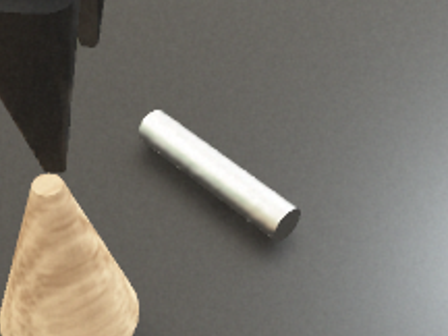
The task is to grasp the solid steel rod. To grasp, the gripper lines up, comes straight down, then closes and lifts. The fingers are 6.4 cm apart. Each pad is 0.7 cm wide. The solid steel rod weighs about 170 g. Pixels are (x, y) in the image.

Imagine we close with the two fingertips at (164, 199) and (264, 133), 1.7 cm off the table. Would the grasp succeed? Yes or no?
No
